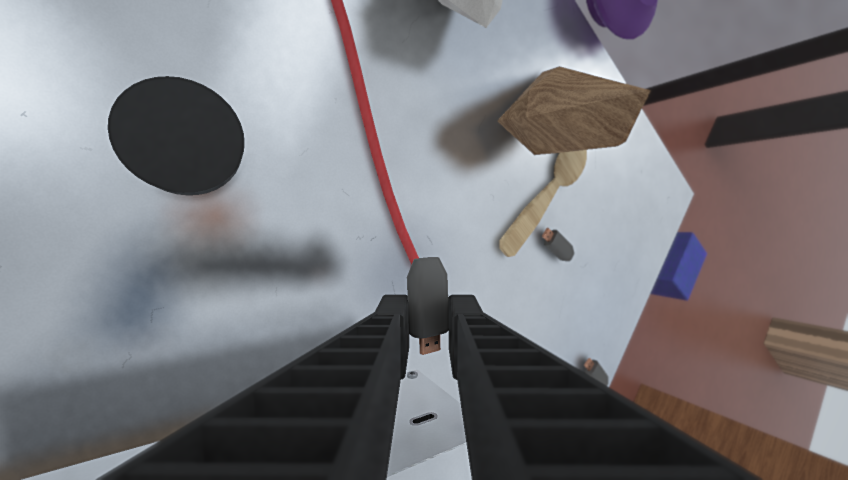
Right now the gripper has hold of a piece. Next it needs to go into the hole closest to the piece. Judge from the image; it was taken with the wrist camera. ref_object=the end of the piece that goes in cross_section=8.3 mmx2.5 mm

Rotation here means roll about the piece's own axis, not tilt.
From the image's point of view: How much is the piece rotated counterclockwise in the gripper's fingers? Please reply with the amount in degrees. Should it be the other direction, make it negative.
30

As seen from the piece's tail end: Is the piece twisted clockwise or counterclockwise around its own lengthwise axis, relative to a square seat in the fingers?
Counterclockwise

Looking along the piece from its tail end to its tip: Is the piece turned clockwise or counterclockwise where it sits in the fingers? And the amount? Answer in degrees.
Counterclockwise, 30 deg

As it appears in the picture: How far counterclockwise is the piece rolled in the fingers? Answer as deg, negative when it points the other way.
30
